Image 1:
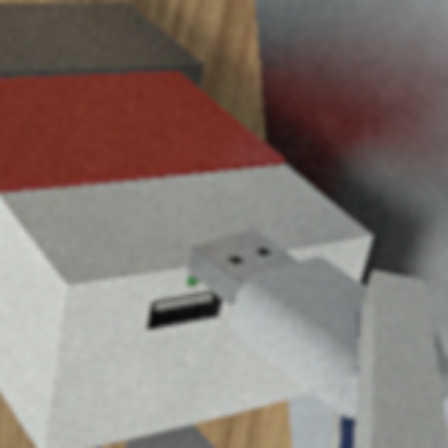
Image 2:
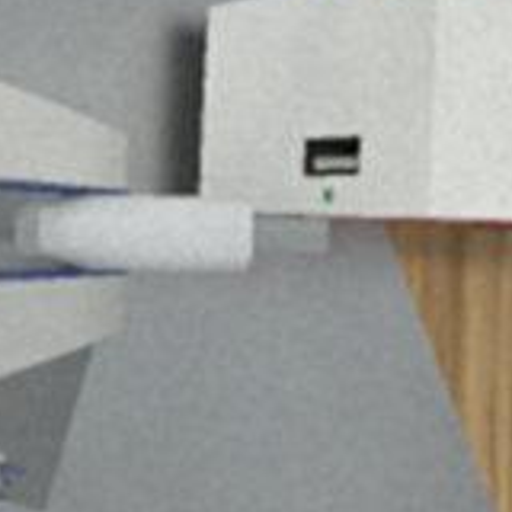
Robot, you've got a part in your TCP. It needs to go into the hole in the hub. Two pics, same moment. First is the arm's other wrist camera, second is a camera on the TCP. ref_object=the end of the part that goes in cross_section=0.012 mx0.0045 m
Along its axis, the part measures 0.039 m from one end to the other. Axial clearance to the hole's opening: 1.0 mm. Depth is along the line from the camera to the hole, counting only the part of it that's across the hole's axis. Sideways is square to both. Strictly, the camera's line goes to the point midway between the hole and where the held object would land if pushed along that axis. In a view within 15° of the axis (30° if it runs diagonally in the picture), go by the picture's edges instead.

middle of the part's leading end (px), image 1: [220, 249]
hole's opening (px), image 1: [186, 309]
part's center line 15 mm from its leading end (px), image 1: [292, 303]
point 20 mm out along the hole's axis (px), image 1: [262, 390]
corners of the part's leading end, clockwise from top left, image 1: [191, 245], [254, 227], [248, 253], [186, 272]
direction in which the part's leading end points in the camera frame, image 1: [-0.72, -0.34, 0.60]
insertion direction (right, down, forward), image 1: [-0.62, -0.35, 0.70]
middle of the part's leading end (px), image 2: [308, 235]
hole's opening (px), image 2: [331, 156]
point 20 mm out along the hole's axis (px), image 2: [203, 147]
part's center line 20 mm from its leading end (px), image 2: [171, 233]
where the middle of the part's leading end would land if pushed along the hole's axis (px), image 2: [314, 235]
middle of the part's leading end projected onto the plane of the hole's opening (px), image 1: [216, 246]
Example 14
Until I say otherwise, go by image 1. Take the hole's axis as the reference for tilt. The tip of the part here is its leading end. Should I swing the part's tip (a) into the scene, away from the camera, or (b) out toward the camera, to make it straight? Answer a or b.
a
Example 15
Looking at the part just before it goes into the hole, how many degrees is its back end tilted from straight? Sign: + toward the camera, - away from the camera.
-6°
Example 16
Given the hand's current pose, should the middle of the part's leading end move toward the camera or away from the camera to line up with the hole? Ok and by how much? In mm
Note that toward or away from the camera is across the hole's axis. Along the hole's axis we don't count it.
5.3 mm away
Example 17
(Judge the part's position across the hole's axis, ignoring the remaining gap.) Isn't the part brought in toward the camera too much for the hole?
Yes
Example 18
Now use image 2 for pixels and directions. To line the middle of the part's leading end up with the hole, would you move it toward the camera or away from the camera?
toward
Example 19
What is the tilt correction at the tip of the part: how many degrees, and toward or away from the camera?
8° away from the camera
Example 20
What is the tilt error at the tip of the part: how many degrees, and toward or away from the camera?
8° toward the camera
